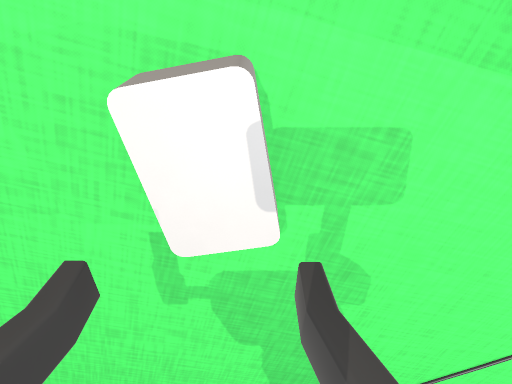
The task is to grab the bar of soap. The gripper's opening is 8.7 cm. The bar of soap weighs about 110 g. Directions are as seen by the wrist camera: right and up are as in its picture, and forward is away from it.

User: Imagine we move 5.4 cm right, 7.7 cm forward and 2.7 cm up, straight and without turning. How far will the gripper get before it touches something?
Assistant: About 4.0 cm

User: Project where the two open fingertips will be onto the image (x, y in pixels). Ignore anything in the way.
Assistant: [233, 208] and [360, 209]

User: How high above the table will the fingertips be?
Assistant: -2.2 cm

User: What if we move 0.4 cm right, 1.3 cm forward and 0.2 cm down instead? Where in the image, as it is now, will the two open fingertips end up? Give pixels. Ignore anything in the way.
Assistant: [117, 275] and [302, 276]

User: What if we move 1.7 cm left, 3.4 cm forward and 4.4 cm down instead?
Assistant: [96, 342] and [256, 343]

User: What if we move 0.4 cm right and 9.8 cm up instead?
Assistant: [102, 51] and [304, 54]

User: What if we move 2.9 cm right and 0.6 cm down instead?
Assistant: [160, 292] and [362, 293]

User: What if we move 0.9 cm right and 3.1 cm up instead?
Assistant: [115, 206] and [317, 208]

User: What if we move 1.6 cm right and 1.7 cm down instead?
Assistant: [130, 320] and [333, 320]
